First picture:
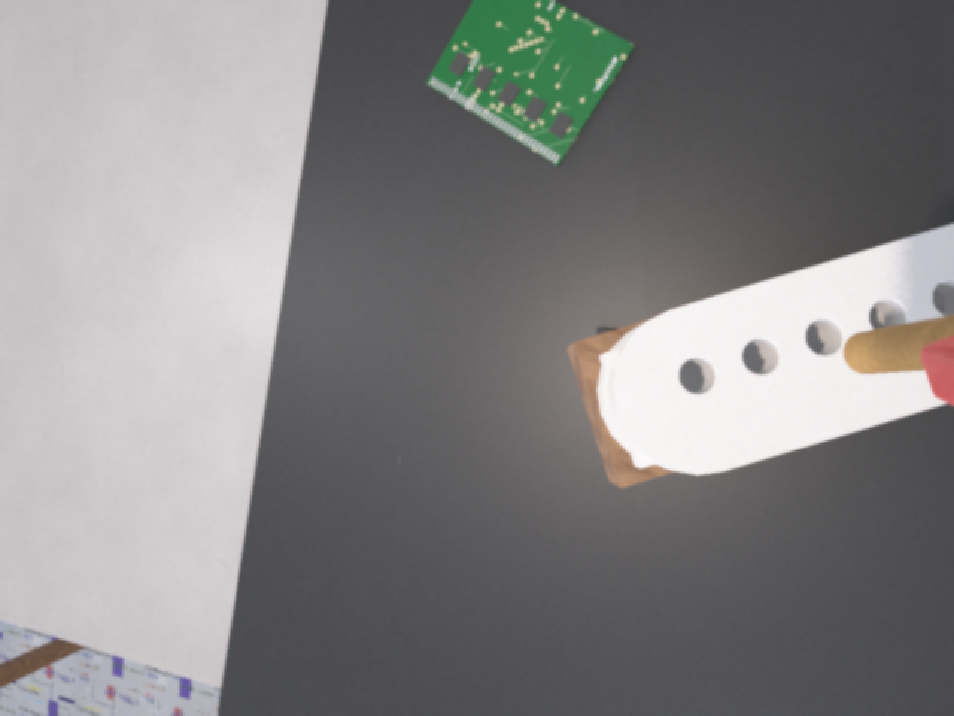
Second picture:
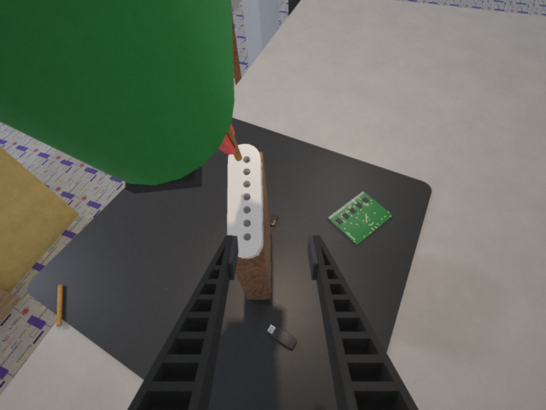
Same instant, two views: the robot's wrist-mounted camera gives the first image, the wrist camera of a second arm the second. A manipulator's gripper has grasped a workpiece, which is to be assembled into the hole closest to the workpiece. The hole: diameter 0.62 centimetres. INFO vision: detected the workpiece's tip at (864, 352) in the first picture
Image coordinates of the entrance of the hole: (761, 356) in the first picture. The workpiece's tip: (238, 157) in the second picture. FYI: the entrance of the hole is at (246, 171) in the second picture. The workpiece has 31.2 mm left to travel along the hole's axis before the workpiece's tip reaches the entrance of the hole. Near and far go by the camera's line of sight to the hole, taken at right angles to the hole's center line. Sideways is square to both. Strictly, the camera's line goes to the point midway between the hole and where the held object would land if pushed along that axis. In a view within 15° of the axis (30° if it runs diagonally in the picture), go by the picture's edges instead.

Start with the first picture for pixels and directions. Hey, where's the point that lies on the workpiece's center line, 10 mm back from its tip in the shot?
(912, 347)
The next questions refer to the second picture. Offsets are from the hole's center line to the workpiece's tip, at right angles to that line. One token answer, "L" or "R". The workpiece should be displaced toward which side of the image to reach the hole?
R
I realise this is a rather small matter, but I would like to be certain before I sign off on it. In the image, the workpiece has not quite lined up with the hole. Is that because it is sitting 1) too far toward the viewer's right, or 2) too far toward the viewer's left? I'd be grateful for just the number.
2
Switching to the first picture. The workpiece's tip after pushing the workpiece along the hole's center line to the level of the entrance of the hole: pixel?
(769, 367)
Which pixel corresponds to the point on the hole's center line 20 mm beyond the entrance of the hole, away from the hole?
(813, 345)
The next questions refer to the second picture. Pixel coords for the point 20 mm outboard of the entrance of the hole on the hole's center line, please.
(243, 162)
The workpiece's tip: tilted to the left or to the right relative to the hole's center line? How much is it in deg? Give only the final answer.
right, 1°
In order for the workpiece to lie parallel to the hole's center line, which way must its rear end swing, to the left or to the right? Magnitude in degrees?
right, 1°
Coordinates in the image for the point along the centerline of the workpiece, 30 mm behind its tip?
(230, 139)
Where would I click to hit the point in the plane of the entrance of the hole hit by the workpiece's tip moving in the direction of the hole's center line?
(244, 172)
